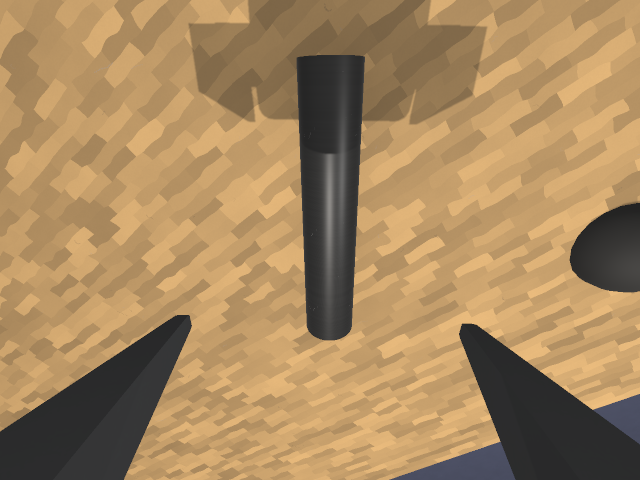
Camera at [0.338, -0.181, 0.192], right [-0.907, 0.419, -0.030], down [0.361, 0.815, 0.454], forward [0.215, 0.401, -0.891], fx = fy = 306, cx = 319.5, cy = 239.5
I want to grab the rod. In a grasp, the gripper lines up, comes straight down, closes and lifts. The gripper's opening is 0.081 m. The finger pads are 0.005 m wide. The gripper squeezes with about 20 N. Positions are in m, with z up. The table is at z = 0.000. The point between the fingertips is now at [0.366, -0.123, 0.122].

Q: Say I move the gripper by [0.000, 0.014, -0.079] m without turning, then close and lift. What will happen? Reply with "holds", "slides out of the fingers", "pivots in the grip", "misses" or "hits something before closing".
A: misses

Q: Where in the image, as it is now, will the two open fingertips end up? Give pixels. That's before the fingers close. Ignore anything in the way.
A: [263, 239] and [410, 243]

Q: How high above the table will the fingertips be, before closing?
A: 0.043 m
